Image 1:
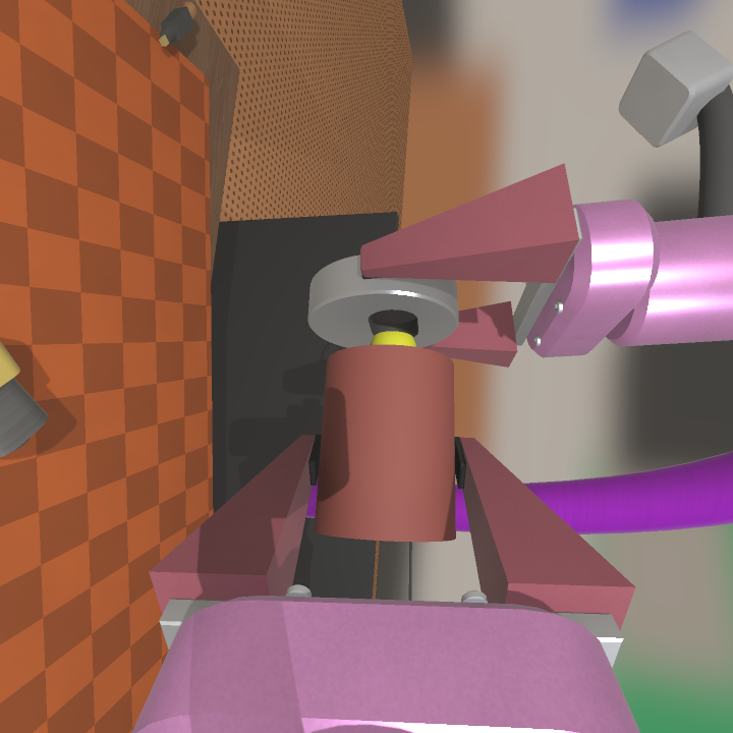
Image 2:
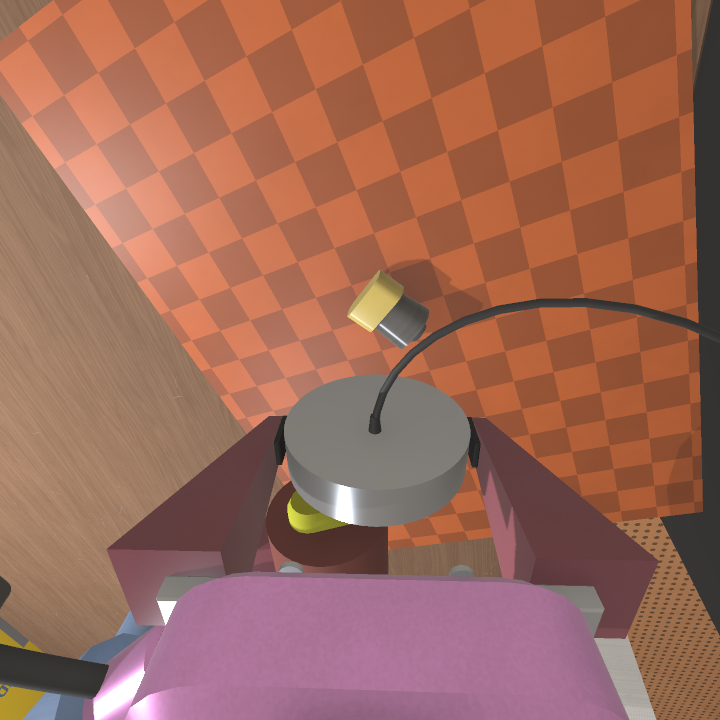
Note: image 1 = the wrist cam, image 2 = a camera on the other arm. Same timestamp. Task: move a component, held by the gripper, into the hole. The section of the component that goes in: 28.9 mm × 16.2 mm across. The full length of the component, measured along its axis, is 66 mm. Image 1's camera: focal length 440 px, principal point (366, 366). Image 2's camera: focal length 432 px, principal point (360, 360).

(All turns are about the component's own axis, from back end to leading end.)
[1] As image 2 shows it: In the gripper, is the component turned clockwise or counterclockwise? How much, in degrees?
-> 11° counterclockwise
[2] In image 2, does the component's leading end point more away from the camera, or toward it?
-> Toward
